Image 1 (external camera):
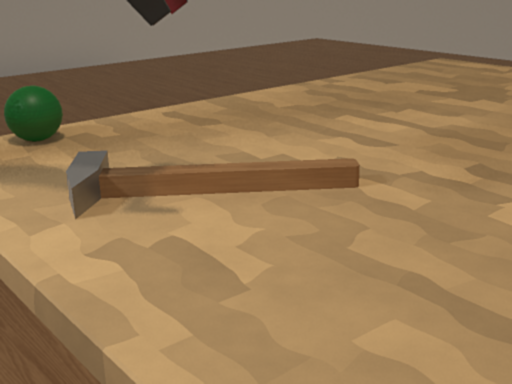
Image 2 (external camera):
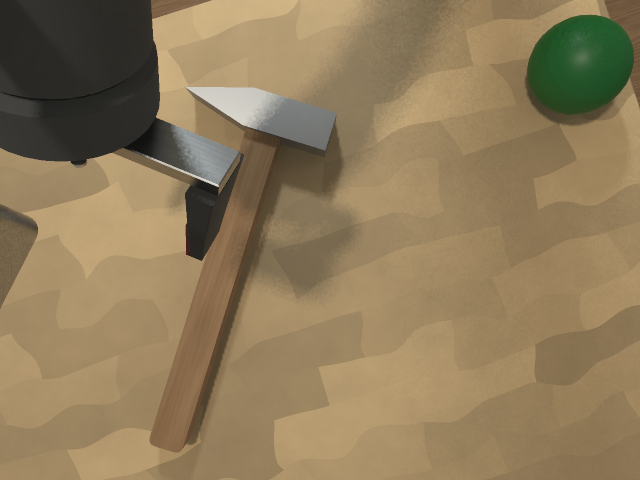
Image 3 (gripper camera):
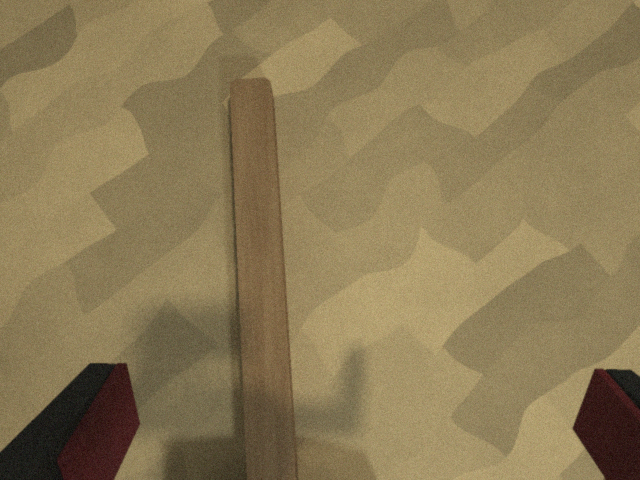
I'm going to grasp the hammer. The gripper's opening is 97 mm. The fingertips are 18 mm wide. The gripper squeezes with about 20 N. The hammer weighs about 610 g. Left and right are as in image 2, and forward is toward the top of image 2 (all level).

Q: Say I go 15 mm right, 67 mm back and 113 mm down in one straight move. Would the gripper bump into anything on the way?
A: No
